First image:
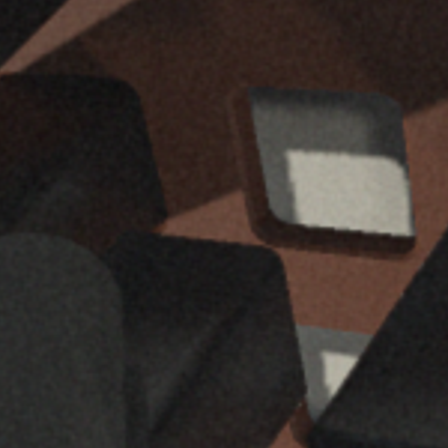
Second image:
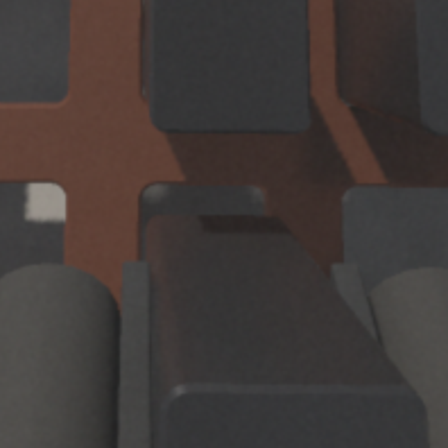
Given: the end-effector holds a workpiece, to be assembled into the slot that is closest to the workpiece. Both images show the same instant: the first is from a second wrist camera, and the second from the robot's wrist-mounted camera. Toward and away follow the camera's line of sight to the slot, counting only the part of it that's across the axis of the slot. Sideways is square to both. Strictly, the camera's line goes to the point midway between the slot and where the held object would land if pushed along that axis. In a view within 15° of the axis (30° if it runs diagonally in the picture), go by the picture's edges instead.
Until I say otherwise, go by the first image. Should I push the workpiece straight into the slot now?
Yes. It's lined up and straight, so guide it straight in.
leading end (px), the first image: [213, 314]
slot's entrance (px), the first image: [322, 174]
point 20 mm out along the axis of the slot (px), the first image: [218, 310]
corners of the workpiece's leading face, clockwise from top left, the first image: [113, 225], [283, 244], [312, 401], [152, 374]
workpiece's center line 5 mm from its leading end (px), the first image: [184, 351]
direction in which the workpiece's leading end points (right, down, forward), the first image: [0.51, -0.69, 0.51]
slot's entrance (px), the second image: [204, 253]
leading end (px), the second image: [216, 291]
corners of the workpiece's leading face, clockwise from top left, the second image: [146, 213], [286, 215], [289, 370], [144, 369]
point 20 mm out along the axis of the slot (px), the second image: [216, 292]
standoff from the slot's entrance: 20.5 mm
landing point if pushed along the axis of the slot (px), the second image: [204, 251]
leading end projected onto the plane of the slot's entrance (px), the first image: [320, 174]
